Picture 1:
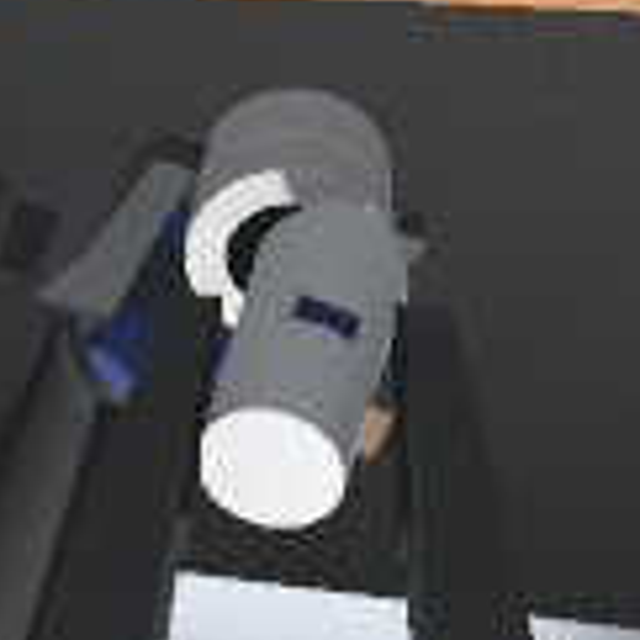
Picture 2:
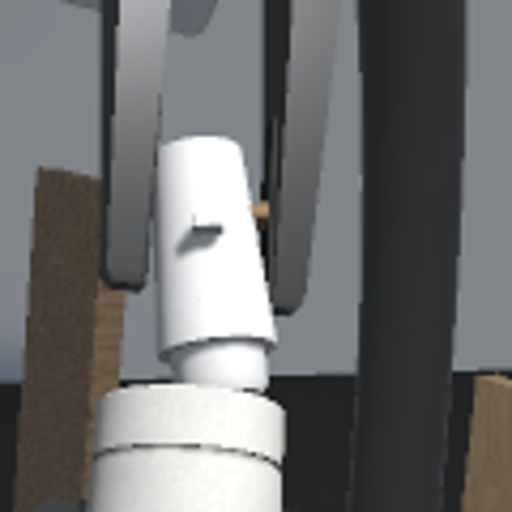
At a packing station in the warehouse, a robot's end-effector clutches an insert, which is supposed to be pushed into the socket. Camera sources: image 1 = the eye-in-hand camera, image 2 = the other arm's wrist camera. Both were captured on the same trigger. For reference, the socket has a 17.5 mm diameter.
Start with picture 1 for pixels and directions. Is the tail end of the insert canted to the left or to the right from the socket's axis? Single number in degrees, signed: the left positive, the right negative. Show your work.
Leading end at [342, 243]
30 mm back along its center line: [295, 390]
If it were straight, that would be at [338, 395]
The difference has a component of 43.5 px to the left
At about 8.91 px/mm, that's 43.5 / 8.91 = 4.9 mm
Its tail end leans asin(4.9 / 30) = 9° that way, so its leading end points to the right
Answer: +9
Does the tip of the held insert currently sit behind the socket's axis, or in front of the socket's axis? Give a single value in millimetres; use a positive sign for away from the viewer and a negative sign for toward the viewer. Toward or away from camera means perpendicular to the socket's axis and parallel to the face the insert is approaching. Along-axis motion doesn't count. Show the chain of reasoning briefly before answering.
Picture 1: leading end at [342, 243], socket at [289, 258]
Picture 2: leading end at [222, 397], socket at [190, 408]
Let g be the gap along the axis, d the offset away from picture 1's camera, and s the offset to the right in picture 1
s ≈ 7.0 mm
In picture 1 it looks -2.6 mm out along the axis: 0.57 g + 0.82 d - 0.03 s = -2.6
In picture 2 it looks 2.0 mm out along the axis: 0.97 g + 0.23 d - 0.07 s = 2.0
Solving: g = 3.9 mm, d = -5.6 mm
Answer: -5.6
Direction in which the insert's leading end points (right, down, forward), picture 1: [0.16, -0.41, 0.90]
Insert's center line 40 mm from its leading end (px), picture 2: [197, 170]
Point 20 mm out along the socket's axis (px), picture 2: [197, 286]
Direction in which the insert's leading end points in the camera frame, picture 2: [0.12, 0.94, -0.33]
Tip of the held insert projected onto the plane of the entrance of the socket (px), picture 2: [221, 421]
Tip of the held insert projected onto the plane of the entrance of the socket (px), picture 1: [342, 226]
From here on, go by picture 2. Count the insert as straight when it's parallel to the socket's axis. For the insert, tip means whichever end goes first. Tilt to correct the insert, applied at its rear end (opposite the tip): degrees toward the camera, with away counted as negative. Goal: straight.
-3°
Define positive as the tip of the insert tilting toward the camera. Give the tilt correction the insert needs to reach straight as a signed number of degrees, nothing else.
3
